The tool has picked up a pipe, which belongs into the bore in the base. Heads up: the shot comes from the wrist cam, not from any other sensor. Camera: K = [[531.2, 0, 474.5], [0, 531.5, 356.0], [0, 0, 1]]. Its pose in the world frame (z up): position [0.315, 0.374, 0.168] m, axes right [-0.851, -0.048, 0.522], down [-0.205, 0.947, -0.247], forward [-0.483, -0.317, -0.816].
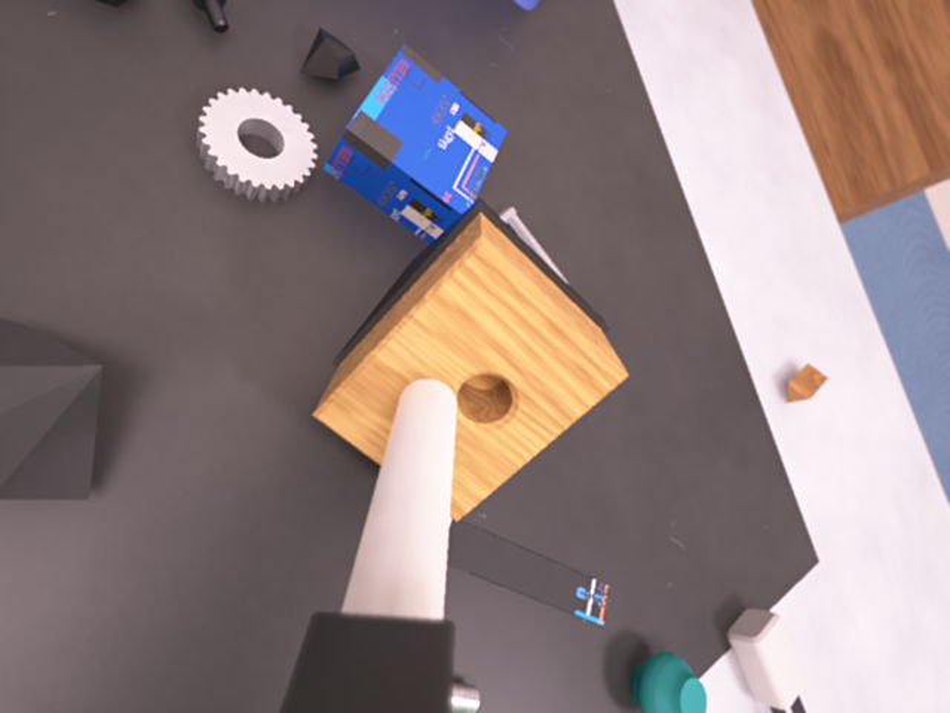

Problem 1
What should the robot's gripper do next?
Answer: Move the pipe 14.7 mm right. Then guide it straight in.
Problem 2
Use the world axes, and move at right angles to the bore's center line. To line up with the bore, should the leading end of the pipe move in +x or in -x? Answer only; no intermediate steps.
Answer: -x
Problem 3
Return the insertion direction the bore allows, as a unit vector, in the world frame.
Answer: [-0.36, -0.67, -0.65]
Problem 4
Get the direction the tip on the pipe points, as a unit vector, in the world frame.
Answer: [-0.36, -0.67, -0.65]
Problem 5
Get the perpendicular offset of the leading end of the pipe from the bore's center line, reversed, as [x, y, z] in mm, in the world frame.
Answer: [-12.9, 0.1, 7.1]
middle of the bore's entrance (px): (484, 402)
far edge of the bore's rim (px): (482, 426)
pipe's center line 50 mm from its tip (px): (404, 545)
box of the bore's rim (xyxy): [456, 377, 512, 426]
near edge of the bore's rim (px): (486, 376)
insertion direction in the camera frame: [0.00, -0.40, 0.92]
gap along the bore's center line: 3.2 mm
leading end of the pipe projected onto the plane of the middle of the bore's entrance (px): (428, 398)
